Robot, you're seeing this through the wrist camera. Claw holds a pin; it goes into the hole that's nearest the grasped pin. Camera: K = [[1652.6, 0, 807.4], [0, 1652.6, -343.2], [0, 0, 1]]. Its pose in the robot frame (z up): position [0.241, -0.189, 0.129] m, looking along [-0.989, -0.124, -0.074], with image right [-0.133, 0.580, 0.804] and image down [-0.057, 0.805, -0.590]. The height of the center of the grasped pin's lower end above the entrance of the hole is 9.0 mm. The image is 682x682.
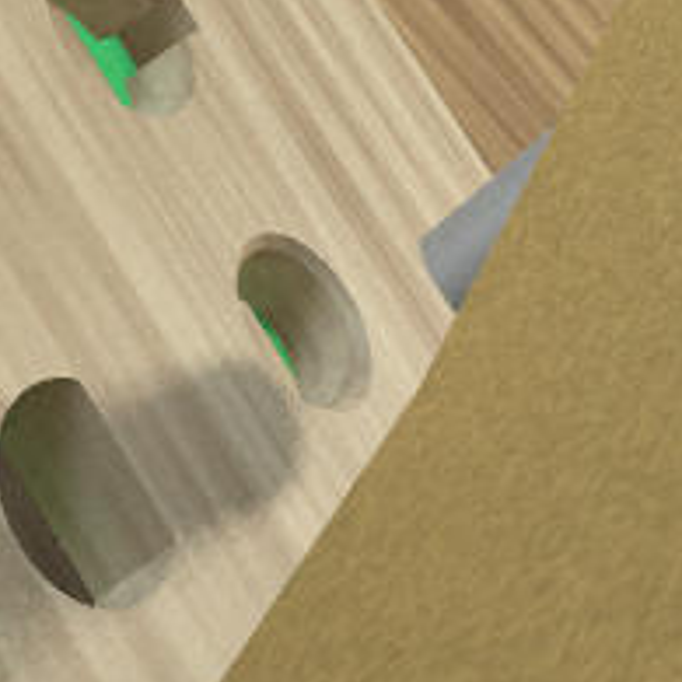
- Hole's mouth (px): (306, 320)
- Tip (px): (463, 290)
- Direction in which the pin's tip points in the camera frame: [-0.77, 0.63, -0.11]
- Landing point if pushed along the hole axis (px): (355, 366)
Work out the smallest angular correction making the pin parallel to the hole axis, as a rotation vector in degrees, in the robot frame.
[-4, 10, 0]
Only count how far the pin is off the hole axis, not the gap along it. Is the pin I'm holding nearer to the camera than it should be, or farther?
It's farther than it should be.
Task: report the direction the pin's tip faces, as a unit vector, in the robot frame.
[0.17, 0.08, -0.98]
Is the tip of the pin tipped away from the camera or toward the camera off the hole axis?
Toward
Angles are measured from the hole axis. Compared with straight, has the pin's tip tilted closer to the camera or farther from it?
Closer to the camera.
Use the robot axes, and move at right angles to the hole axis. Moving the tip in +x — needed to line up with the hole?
Yes
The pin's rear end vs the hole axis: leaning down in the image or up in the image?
Up
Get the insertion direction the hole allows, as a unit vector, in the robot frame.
[0.00, 0.00, -1.00]
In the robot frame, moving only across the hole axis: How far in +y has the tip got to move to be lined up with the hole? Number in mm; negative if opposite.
-4
